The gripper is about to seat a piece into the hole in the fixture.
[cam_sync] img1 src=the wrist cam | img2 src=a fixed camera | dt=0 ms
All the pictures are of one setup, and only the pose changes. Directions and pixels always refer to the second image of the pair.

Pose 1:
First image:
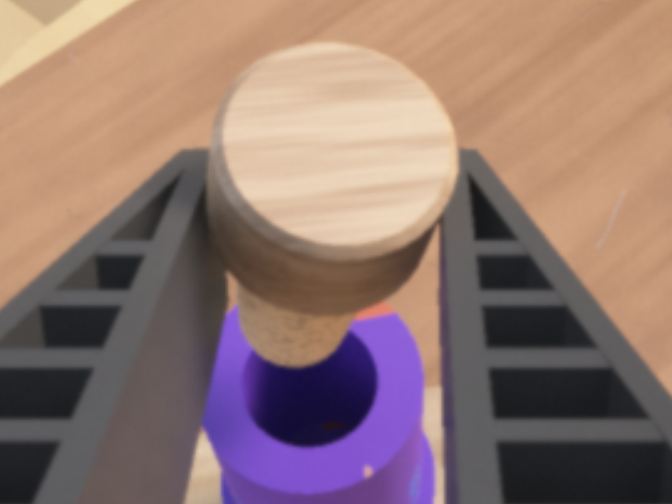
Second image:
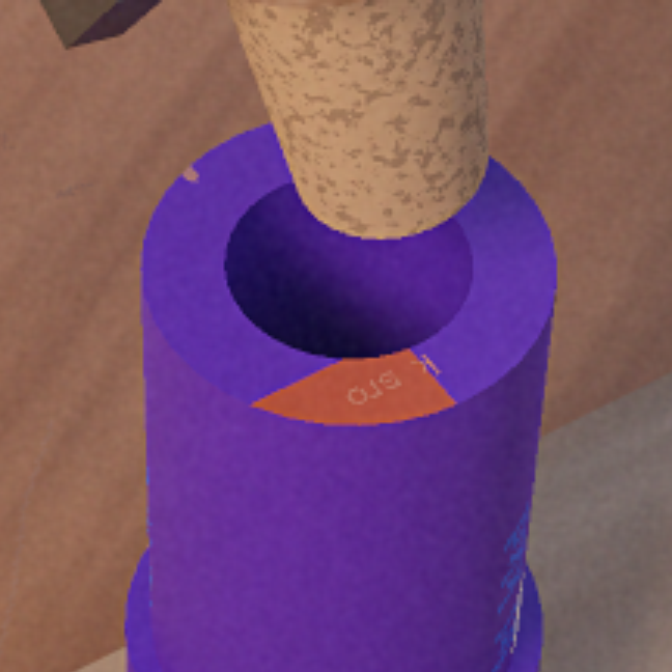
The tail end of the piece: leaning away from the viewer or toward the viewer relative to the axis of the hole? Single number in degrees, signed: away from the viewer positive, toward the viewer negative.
-4
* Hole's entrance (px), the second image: (349, 263)

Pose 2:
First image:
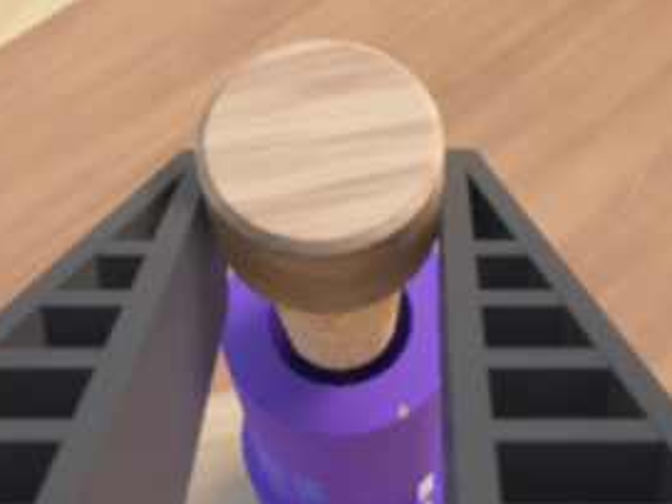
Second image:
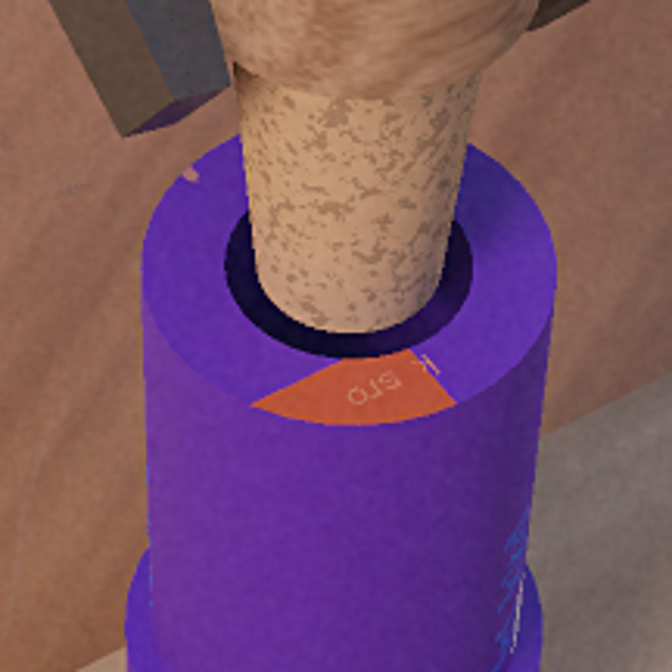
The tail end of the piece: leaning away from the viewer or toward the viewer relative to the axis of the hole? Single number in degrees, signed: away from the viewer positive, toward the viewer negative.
0
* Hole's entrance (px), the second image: (349, 263)

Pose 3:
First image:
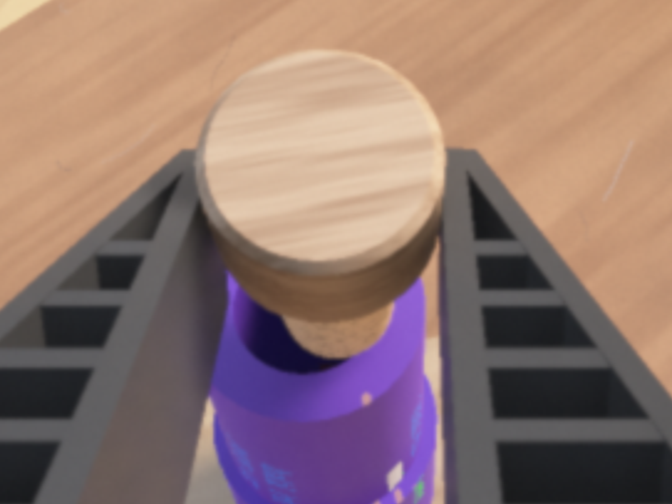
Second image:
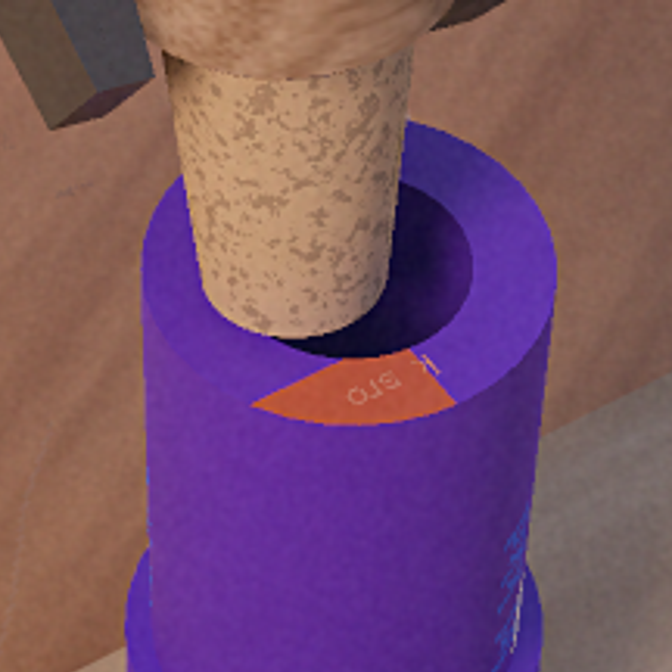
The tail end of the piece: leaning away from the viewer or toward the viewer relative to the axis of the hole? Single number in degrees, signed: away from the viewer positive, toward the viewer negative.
4
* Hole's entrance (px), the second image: (349, 263)
